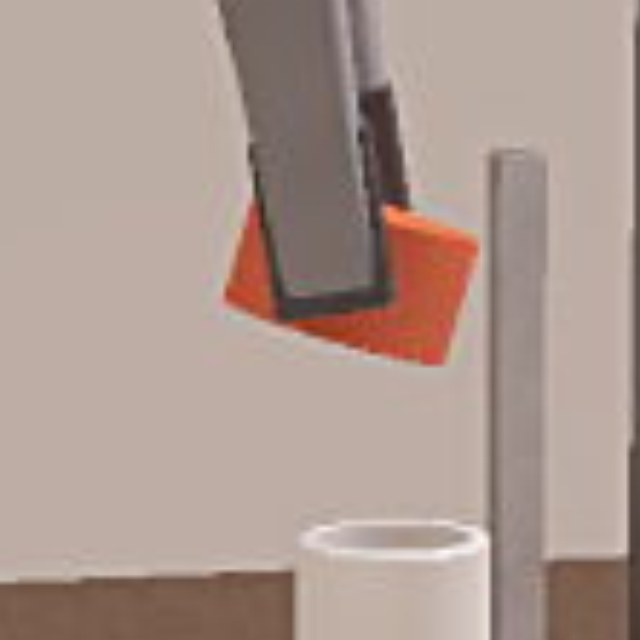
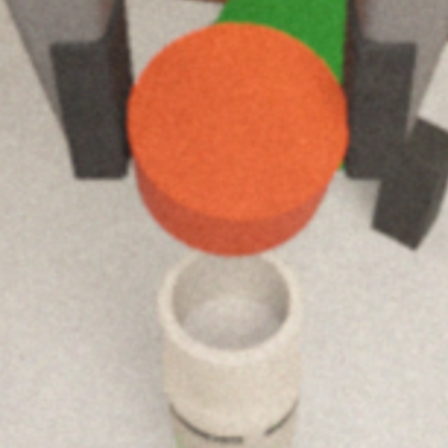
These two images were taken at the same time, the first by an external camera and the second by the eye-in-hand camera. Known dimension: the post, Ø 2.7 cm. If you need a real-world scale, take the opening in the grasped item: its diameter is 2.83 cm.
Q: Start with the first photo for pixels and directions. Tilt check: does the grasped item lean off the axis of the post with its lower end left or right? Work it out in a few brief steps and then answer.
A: Lower end at [333, 332]
10 mm back along its center line: [354, 261]
If it were straight, that would be at [333, 258]
The difference has a component of 21.2 px right
At about 7.37 px/mm, that's 21.2 / 7.37 = 2.9 mm
Its tail end leans asin(2.9 / 10) = 17° that way, so its lower end points left
Final answer: Left

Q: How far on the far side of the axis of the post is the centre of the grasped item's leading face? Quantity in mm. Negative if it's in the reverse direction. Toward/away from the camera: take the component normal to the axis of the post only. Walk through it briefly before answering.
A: The first photo: lower end at [333, 332], post at [393, 537]
The second photo: lower end at [231, 164], post at [231, 298]
Let g be the gap along the axis, d the offset away from the first photo's camera, and s the offset to the right in the first photo
s ≈ -8.1 mm
In the first photo it looks 28.0 mm out along the axis: 0.98 g + 0.19 d = 28.0
In the second photo it looks 0.3 mm across the axis (right is positive): 1.0 d + 0.05 s = 0.3
Solving: g = 28.4 mm, d = 0.7 mm
Final answer: 0.7

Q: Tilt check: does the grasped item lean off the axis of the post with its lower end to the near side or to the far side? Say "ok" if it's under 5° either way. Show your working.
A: If it were straight, the grasped item would be seen about 82° from end-on
It's seen about 85° from end-on
Its tail end leans 85 - 82 = 3° to the far side, so its lower end points to the near side
Final answer: ok

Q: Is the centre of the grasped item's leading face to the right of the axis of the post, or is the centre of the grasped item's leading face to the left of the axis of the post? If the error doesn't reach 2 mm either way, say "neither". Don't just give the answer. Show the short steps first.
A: Lower end at [333, 332], post at [393, 537]
Gap along the axis ≈ 28.4 mm
Pushed straight on, it lands at [335, 536]
Its miss has a component of 58.5 px left
Scale that way ≈ 7.24 px/mm
Offset = 58.5 / 7.24 = 8.1 mm
Final answer: Left
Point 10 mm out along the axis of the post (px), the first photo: [393, 465]
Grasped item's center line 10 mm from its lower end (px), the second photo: [235, 138]
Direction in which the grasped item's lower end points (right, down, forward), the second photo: [-0.16, 0.45, 0.88]
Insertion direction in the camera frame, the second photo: [-0.08, 0.68, 0.72]
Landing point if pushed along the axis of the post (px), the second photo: [232, 261]
